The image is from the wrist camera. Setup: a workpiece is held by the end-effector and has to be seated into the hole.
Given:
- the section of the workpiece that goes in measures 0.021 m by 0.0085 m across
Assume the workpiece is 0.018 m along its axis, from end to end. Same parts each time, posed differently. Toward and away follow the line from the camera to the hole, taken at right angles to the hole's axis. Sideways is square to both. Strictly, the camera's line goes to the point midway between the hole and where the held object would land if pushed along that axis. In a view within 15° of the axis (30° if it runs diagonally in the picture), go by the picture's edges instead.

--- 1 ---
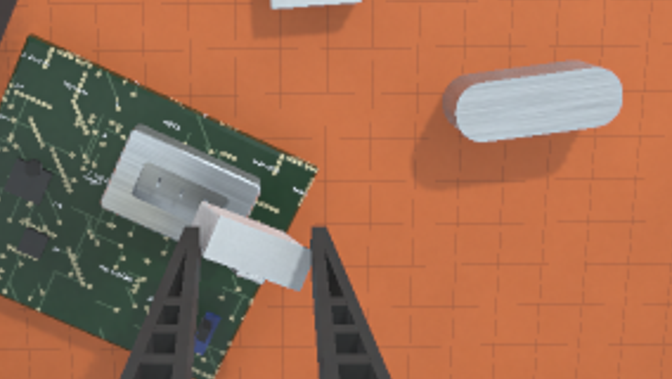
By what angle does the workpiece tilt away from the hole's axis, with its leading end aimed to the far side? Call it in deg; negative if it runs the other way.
+6

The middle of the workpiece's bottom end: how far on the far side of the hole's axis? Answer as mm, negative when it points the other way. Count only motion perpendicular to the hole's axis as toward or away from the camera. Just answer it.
+1.6

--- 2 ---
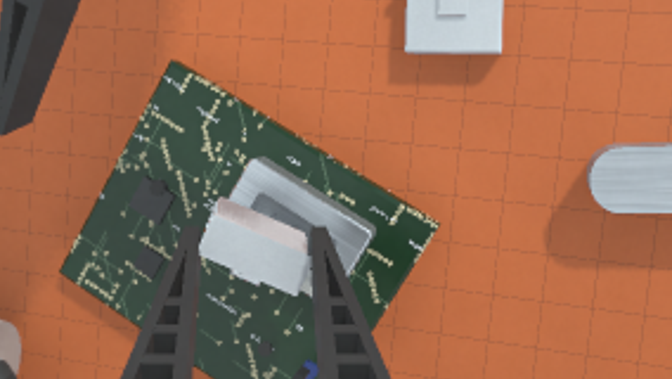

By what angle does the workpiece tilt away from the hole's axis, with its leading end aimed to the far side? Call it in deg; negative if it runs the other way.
+11

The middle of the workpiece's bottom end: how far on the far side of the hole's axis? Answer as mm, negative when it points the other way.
+3.2
